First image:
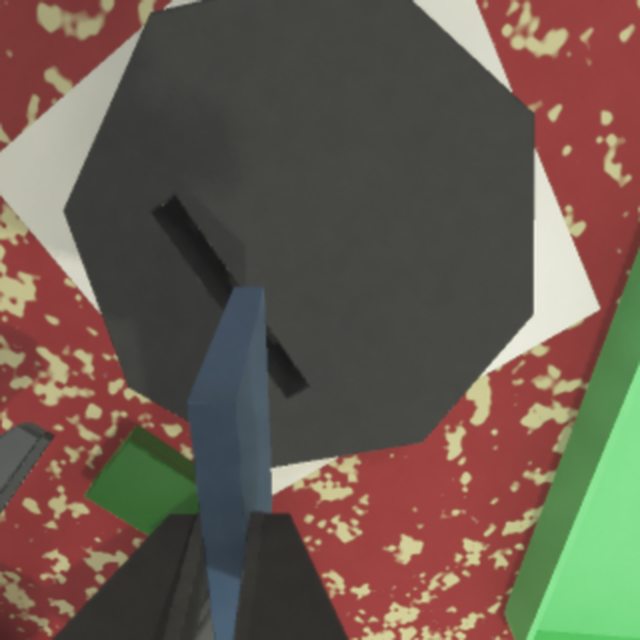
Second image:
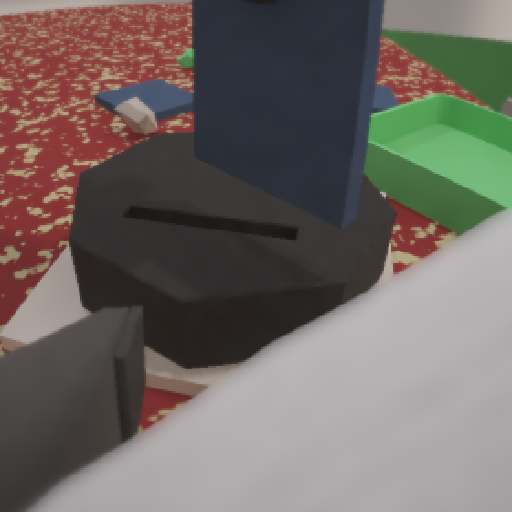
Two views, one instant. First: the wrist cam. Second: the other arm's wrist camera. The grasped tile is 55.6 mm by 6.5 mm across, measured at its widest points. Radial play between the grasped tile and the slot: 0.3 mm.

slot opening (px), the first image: x=235, y=305
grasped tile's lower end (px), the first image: x=255, y=403
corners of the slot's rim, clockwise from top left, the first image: x=150, y=213, x=174, y=195, x=308, y=385, x=286, y=398
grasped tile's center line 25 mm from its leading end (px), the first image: x=246, y=453
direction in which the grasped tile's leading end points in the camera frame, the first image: [-0.02, -0.52, 0.85]
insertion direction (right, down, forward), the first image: [-0.02, -0.52, 0.85]
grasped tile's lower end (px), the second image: x=267, y=185
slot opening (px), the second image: x=209, y=221
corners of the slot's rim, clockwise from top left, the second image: x=131, y=205, x=298, y=226, x=296, y=239, x=123, y=216
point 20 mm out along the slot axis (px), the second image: x=209, y=165
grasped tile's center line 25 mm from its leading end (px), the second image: x=272, y=102
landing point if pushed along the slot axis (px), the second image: x=264, y=238
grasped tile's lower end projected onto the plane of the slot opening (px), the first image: x=260, y=375
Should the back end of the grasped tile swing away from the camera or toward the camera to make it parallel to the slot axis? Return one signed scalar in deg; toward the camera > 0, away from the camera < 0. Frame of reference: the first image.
0
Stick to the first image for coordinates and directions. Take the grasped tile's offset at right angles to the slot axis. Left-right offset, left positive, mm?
-10.6 mm
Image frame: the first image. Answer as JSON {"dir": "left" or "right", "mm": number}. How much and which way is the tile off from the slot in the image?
{"dir": "right", "mm": 10.6}
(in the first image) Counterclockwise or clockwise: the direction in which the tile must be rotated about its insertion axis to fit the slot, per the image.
counterclockwise
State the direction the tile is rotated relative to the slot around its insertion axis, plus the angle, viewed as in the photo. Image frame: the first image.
clockwise, 33°
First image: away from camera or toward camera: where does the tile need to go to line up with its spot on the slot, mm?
toward camera, 16.1 mm
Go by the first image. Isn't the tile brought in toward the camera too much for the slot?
No
